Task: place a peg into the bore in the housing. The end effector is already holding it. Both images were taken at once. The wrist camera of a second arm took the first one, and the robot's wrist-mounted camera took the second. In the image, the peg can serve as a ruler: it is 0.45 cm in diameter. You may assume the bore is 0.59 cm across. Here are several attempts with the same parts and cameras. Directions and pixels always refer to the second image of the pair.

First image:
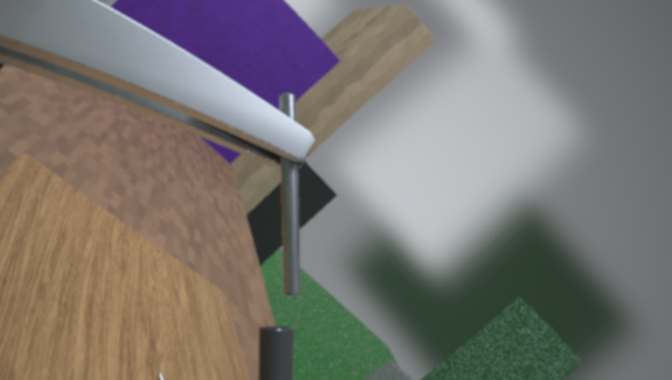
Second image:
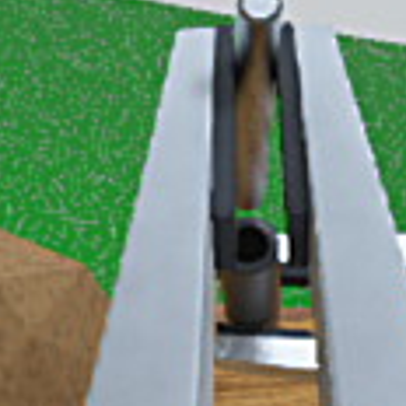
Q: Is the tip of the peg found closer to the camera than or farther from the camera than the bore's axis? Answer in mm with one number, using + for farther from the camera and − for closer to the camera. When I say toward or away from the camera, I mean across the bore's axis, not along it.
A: 3.9
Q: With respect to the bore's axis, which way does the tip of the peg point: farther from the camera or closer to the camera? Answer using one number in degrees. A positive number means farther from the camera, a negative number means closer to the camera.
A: 2
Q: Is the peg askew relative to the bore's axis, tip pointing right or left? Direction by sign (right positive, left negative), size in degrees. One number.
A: -2

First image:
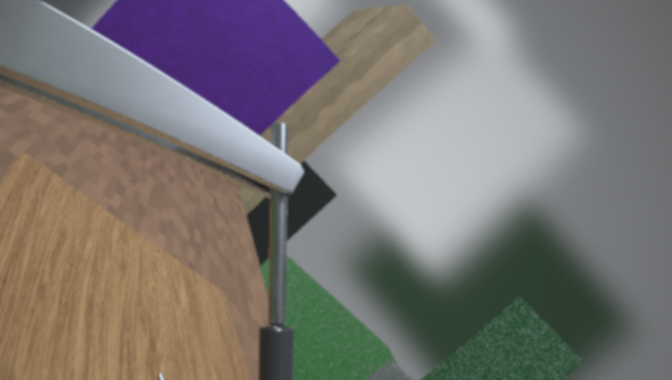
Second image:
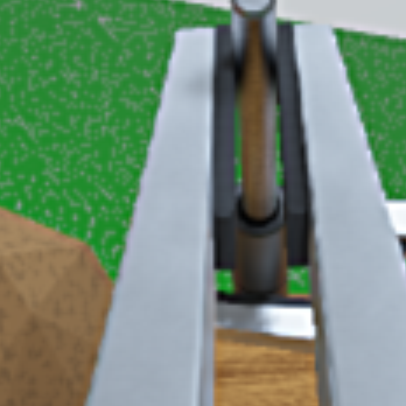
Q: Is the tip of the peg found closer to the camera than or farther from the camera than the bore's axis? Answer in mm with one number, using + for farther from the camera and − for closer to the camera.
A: 0.0
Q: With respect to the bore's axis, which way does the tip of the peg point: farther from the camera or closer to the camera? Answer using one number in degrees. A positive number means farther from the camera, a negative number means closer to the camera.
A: 0
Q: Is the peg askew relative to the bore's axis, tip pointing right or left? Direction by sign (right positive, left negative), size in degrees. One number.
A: 0
